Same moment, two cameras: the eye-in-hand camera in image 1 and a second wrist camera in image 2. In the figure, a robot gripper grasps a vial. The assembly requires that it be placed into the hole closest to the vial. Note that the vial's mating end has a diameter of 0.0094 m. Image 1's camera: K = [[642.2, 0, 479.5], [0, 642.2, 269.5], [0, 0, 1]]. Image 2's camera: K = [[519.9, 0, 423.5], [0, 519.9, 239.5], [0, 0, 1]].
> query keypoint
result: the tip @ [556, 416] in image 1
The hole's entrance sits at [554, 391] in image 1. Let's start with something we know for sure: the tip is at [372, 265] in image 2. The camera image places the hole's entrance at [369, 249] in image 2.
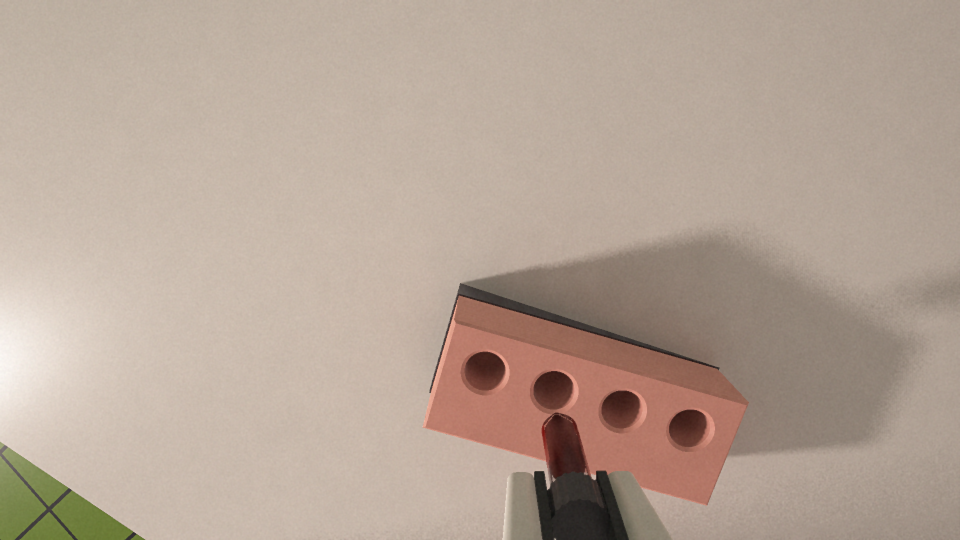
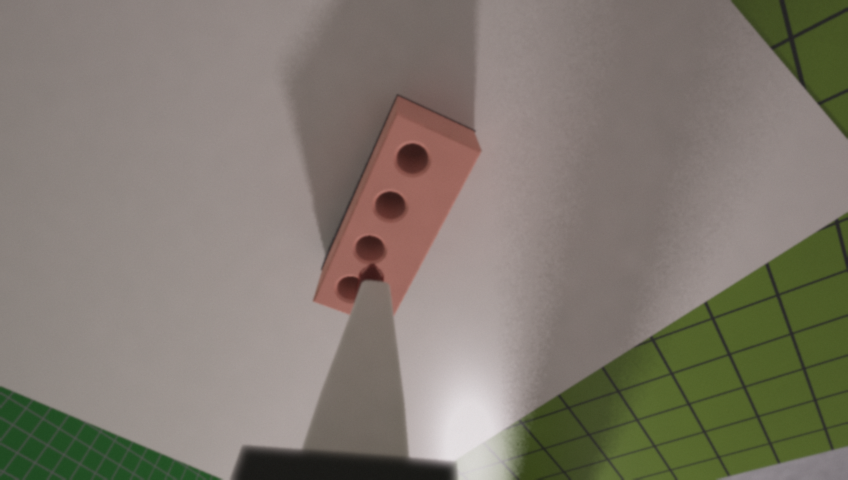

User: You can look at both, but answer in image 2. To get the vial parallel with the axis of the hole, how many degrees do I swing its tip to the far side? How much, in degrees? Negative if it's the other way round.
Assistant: 0
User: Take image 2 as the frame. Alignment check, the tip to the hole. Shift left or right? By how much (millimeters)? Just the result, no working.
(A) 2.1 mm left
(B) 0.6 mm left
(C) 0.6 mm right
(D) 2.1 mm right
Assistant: A
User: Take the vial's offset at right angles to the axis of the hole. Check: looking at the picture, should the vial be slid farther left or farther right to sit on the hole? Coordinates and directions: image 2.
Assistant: Farther left
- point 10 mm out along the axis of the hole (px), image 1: [557, 406]
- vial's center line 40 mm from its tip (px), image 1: [574, 499]
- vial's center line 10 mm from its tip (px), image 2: [371, 279]
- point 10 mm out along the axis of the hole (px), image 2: [367, 261]
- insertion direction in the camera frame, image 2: [-0.02, -0.46, 0.89]
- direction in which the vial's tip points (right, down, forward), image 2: [-0.02, -0.46, 0.89]
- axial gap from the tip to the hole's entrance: 11.9 mm
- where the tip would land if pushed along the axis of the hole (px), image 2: [374, 251]
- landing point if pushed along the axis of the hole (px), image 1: [552, 398]
